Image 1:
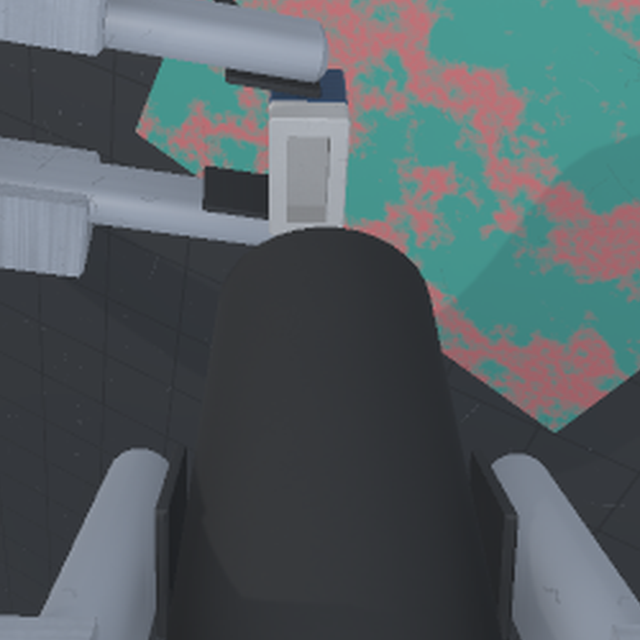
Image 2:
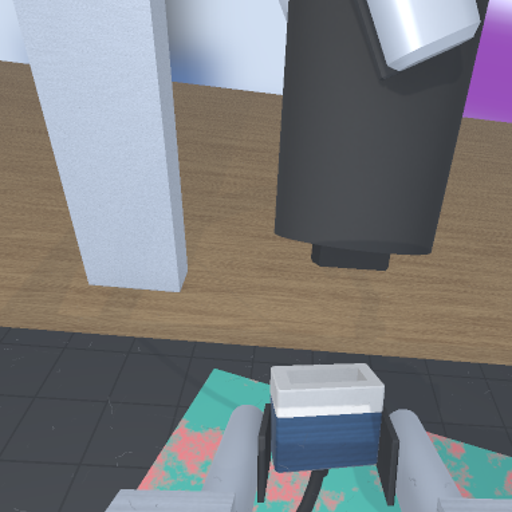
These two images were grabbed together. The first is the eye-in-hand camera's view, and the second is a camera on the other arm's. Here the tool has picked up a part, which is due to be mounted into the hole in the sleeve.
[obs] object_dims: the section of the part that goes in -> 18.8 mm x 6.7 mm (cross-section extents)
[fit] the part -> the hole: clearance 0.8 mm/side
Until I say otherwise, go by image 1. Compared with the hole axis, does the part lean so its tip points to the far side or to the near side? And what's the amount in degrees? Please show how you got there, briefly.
Tip at (323, 290)
50 mm back along its center line: (329, 546)
If it were straight, that would be at (334, 531)
The difference has a component of 15.3 px to the far side
At about 4.43 px/mm, that's 15.3 / 4.43 = 3.5 mm
Its back end leans asin(3.5 / 50) = 4° that way, so its tip points to the near side
Answer: 4° to the near side
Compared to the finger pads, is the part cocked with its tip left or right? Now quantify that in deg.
1° right
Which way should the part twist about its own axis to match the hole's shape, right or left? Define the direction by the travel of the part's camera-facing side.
right
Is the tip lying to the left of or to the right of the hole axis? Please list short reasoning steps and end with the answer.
Tip at (323, 290), hole at (307, 181)
Gap along the axis ≈ 28.9 mm
Pushed straight in, it lands at (319, 201)
Its miss has a component of 11.2 px right
Scale that way ≈ 4.89 px/mm
Offset = 11.2 / 4.89 = 2.3 mm
Answer: right
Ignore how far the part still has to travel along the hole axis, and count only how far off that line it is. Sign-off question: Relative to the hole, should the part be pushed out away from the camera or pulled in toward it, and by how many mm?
In toward the camera, 5.1 mm
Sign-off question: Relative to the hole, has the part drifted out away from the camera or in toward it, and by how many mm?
Out away from the camera, 5.1 mm
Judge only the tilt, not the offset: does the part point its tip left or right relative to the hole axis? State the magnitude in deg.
1° right
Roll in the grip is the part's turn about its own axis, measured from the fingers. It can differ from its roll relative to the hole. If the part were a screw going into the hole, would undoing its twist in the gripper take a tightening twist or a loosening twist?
It would take a tightening twist of 6 degrees.
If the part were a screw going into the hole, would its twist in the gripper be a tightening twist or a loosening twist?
It would be a loosening twist of 6 degrees.
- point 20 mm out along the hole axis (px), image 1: (309, 238)
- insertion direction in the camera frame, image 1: [0.01, -0.61, 0.79]
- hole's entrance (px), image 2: (326, 375)
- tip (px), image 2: (349, 266)
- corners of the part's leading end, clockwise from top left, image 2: (312, 261), (375, 266), (385, 271), (320, 266)
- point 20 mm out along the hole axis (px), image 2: (330, 302)
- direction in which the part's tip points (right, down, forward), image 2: [-0.12, 0.96, 0.27]
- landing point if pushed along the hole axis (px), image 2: (341, 371)
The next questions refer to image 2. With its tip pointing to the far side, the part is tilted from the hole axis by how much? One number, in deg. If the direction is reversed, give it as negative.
-1
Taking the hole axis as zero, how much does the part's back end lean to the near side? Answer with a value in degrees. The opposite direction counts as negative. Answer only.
-1
